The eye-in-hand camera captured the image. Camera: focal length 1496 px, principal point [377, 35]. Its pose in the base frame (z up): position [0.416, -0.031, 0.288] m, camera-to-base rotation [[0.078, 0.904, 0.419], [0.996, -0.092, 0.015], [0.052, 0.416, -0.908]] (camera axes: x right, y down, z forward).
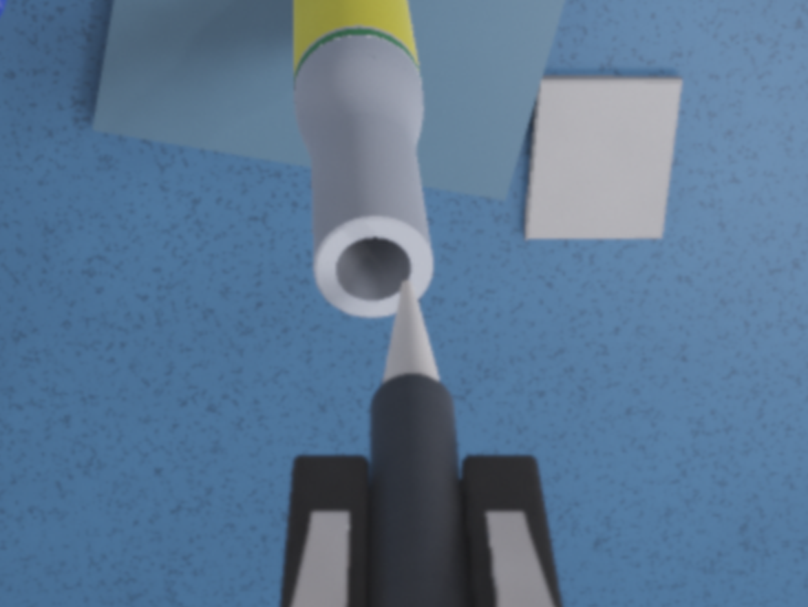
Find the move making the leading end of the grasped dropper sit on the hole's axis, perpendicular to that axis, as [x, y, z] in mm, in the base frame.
[-1.9, -4.4, 0.0]

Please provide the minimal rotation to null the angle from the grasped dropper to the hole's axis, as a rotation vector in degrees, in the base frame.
[-2, 7, 0]

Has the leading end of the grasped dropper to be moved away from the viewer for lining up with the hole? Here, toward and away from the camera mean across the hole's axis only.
no

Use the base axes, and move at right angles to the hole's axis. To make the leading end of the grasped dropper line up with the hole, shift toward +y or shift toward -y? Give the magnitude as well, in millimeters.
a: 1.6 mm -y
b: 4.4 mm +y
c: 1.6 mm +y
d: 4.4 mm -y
d

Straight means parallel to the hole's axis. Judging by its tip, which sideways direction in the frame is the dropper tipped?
Right

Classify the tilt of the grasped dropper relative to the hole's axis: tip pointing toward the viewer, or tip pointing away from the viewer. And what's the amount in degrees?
away, 7°

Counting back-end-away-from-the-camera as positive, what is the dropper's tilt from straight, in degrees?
-7 degrees
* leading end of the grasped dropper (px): [407, 285]
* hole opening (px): [373, 269]
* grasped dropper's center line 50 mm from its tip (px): [416, 507]
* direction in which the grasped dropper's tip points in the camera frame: [0.00, -0.31, 0.95]
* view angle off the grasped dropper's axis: 28°
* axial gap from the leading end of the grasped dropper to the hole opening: 1.9 mm
